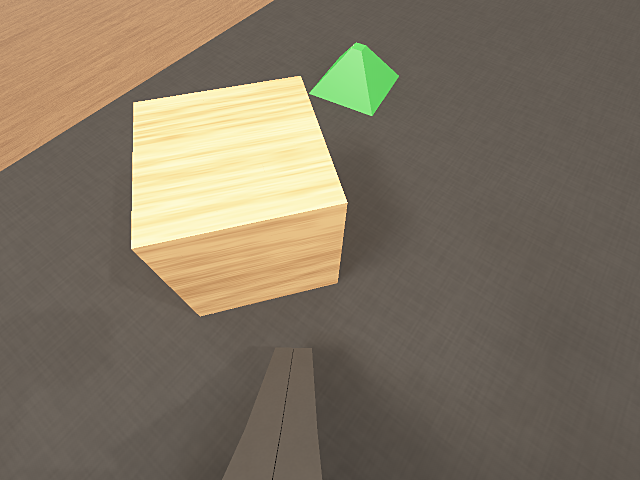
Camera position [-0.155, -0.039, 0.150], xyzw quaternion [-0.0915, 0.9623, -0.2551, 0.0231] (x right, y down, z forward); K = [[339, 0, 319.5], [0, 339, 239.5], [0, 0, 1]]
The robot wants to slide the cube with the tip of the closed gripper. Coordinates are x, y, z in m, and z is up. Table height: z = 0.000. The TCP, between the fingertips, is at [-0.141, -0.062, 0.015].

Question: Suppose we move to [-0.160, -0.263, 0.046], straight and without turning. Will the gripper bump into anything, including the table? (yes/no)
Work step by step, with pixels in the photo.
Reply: Path of the gripper's tip: [294, 358] to [399, 3]
Height above the table: 0.015 m to 0.046 m
After 0.033 m, a finger hits the cube at [301, 266].
Answer: yes
